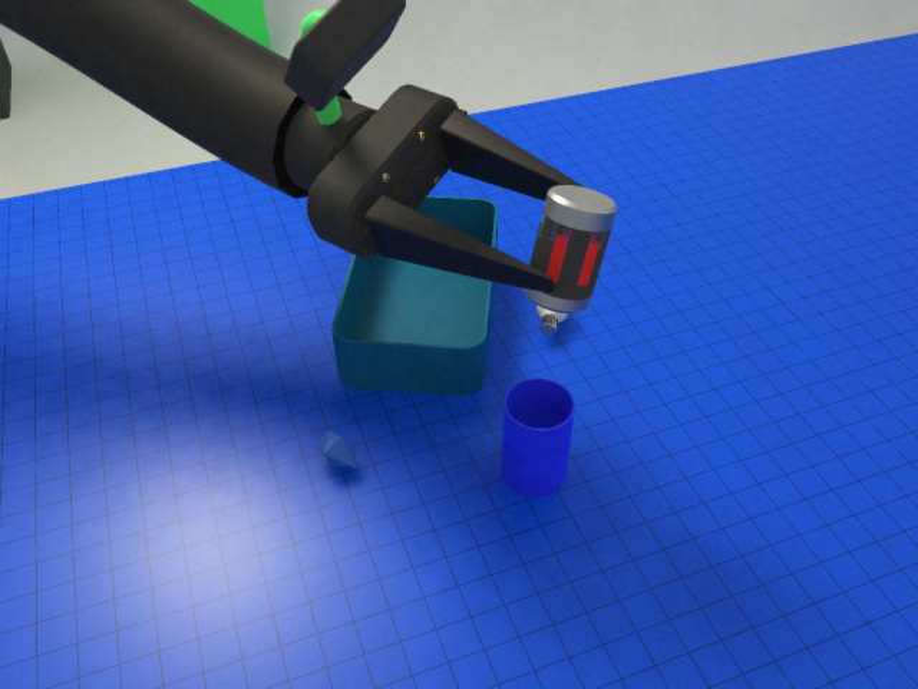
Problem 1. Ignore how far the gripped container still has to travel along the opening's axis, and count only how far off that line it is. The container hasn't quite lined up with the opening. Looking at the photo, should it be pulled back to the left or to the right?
It should be pulled back to the left.
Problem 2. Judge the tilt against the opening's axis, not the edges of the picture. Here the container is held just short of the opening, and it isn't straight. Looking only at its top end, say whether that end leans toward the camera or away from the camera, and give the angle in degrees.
Away from the camera, 17°
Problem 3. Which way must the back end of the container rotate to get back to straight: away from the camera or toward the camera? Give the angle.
Toward the camera, 17°
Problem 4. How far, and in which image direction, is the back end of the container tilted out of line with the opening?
9° to the right
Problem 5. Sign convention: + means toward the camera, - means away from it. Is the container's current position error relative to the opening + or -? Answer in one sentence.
The error is -.
